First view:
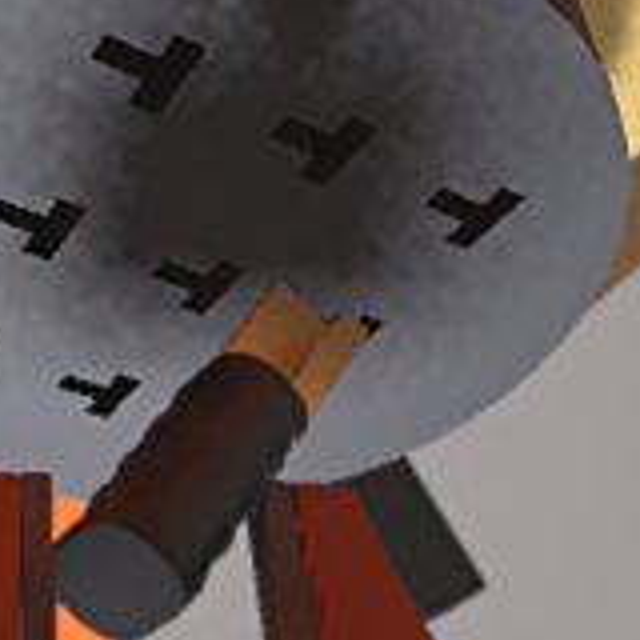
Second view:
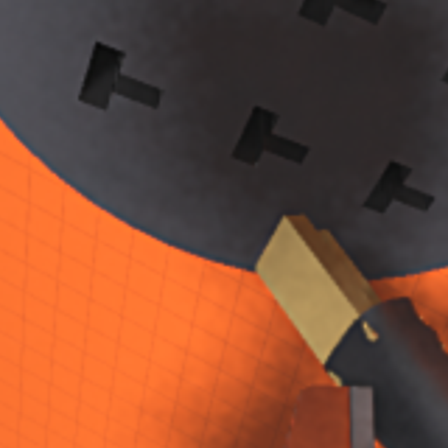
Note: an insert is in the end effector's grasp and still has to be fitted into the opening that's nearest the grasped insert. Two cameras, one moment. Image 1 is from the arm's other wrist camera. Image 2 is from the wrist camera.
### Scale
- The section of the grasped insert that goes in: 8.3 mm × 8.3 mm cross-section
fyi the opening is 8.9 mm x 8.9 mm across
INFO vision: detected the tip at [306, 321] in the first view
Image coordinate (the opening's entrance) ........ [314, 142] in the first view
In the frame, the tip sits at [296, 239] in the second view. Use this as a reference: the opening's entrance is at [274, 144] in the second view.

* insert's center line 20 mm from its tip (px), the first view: [212, 450]
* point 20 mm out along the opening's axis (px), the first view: [341, 300]
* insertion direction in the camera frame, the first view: [-0.05, -0.83, 0.55]
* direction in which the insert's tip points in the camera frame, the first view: [0.45, -0.57, 0.69]
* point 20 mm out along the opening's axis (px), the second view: [272, 247]
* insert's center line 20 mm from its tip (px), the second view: [393, 369]
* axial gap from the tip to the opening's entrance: 20.8 mm
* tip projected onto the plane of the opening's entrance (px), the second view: [296, 131]
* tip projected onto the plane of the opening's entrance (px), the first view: [281, 156]
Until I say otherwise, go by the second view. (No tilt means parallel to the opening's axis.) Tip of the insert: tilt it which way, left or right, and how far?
31.7° to the right
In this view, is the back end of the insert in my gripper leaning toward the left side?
No
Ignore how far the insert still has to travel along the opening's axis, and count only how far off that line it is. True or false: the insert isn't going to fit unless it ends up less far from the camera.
False
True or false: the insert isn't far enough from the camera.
True
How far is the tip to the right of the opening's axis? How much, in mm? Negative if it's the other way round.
2.7
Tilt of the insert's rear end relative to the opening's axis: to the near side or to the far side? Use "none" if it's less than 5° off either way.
far side
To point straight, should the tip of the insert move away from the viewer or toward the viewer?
away
